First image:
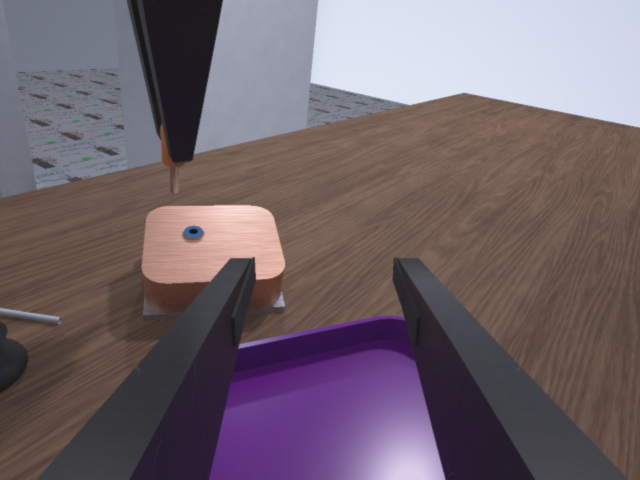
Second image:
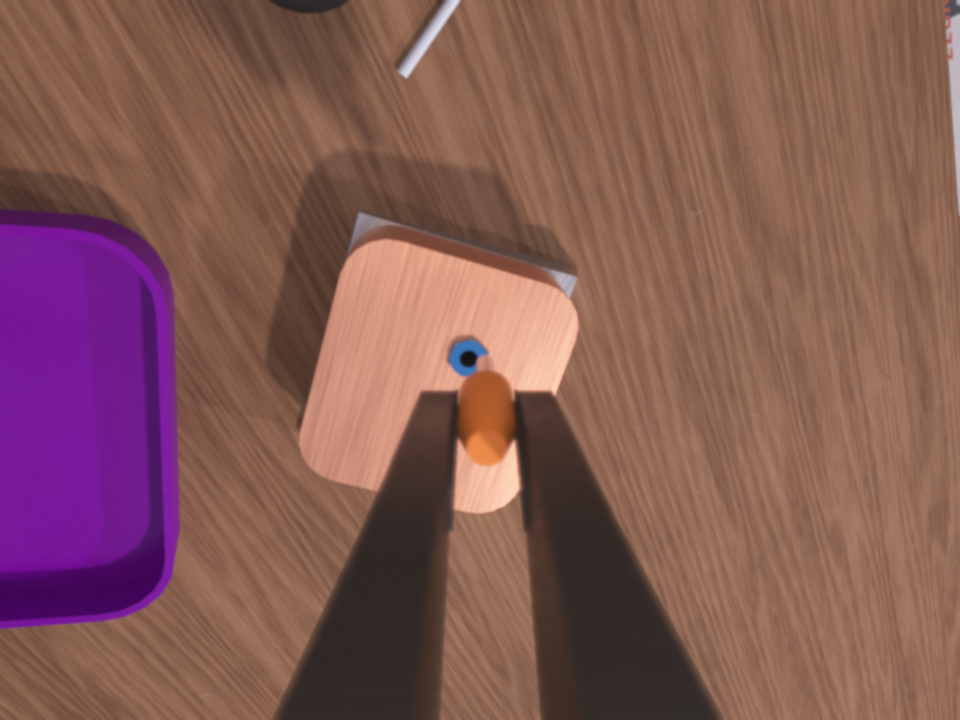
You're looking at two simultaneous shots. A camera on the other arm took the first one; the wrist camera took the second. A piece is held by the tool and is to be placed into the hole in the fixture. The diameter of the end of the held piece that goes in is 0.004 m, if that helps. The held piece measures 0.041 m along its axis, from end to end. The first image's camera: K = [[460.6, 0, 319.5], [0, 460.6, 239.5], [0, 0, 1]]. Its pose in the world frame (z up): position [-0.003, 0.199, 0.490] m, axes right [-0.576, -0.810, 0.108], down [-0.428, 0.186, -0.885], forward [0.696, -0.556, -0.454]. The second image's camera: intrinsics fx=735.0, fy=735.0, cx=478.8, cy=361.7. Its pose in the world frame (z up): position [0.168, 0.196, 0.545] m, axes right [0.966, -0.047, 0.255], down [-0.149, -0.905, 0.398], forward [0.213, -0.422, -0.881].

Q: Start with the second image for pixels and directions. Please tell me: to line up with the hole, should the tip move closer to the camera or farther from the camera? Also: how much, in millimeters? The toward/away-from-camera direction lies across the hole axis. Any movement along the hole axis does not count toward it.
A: Farther, 8 mm
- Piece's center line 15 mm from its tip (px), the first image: [173, 166]
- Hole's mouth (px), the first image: [193, 231]
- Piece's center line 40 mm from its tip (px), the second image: [487, 445]
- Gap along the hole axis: 25 mm
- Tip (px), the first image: [174, 191]
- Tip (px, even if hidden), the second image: [485, 362]

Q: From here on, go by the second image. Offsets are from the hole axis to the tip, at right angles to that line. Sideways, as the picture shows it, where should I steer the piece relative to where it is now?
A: Further left

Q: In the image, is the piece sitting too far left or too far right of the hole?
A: Right
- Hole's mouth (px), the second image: [468, 358]
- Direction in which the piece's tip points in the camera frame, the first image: [-0.19, 0.73, 0.65]
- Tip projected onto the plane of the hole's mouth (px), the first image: [176, 232]
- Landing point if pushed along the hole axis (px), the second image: [477, 328]
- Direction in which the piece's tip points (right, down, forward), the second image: [0.00, -0.35, 0.94]
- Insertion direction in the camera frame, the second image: [-0.07, -0.35, 0.93]

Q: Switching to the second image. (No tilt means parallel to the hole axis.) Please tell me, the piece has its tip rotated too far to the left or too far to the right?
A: Too far to the right.

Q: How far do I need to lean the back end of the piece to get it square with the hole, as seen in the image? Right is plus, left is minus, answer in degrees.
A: 4°
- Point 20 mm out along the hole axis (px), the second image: [473, 389]
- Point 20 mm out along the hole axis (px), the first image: [193, 199]
